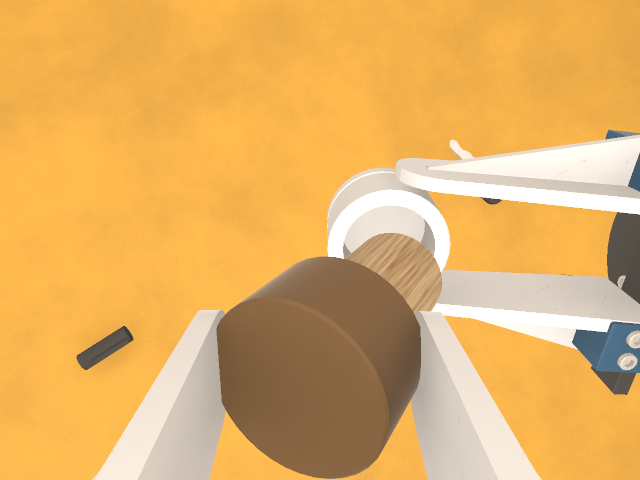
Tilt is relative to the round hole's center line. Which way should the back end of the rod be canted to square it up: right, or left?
It should be canted right.
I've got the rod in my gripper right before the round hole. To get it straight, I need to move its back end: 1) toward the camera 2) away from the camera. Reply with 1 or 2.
2
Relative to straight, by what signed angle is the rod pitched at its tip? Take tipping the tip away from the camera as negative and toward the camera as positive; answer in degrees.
-10.0°
